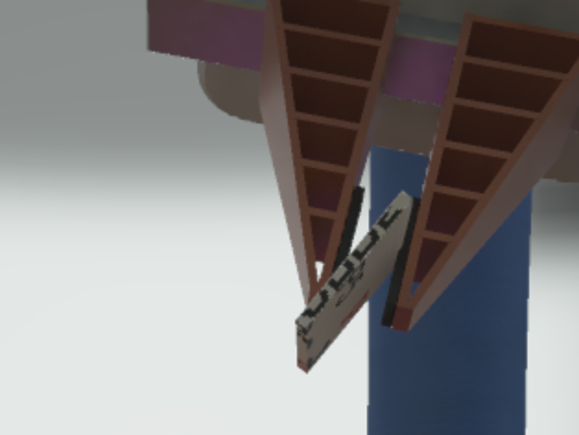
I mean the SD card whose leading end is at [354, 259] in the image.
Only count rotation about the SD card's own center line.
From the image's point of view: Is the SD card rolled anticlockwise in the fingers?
no
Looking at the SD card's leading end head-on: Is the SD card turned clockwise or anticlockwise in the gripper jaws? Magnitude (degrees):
clockwise, 26 degrees
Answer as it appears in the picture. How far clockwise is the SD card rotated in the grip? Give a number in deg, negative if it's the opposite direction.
26
